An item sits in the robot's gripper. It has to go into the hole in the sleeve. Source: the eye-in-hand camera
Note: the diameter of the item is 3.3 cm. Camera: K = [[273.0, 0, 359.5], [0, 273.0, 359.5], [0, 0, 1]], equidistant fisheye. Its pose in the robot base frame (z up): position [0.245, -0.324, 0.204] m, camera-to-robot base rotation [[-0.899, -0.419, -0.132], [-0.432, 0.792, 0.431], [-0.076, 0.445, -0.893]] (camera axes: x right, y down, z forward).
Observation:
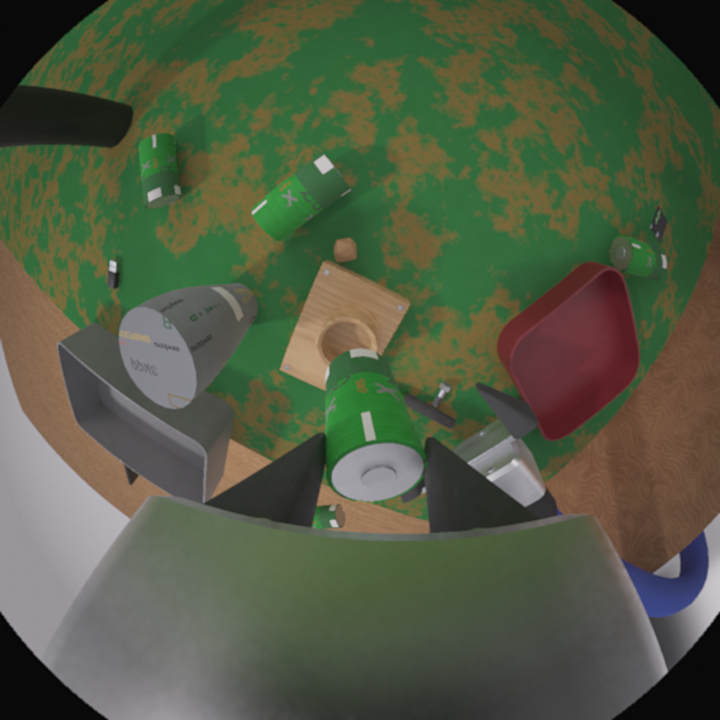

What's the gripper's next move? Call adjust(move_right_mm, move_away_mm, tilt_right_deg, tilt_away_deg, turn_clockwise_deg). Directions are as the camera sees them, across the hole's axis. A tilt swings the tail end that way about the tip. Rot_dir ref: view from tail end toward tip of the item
adjust(-11.0, 6.4, -10, 2, 0)

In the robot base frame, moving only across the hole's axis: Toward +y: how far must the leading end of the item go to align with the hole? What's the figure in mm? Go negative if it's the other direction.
9

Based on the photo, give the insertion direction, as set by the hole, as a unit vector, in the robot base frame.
[0.00, 0.00, -1.00]

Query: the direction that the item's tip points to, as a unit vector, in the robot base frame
[0.17, 0.07, -0.98]

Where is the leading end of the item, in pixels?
(358, 378)

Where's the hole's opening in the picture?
(345, 347)

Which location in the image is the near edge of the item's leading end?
(365, 348)

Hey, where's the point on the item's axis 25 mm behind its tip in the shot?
(364, 408)

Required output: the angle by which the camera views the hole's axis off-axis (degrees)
24.9

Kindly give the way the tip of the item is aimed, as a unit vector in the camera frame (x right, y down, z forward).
[-0.11, -0.46, 0.88]

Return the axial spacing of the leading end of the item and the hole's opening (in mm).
46

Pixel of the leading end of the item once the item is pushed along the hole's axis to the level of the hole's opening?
(364, 342)

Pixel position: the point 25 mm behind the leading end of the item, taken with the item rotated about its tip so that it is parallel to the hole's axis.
(353, 408)
